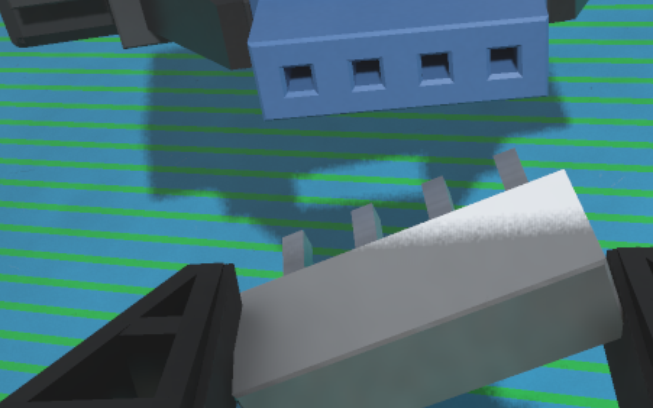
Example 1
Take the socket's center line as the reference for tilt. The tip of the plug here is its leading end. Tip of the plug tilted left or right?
Left
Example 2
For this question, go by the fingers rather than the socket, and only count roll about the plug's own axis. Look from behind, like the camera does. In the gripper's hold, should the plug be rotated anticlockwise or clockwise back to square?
It should be rotated clockwise by 18.8 degrees.
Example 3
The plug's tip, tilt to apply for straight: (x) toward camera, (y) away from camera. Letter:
x
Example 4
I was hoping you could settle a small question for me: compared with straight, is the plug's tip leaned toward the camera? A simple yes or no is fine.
No
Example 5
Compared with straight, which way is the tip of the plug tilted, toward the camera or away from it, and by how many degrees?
Away from the camera, 1.9°
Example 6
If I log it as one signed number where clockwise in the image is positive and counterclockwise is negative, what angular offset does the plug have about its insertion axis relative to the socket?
-15.7°
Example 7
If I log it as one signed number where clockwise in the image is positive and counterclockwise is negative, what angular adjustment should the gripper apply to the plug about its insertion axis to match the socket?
15.7°
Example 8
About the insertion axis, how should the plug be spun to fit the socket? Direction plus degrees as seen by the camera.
CW 15.7°
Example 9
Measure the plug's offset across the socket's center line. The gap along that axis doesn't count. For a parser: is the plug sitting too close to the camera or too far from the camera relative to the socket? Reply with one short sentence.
It is too far from the camera.
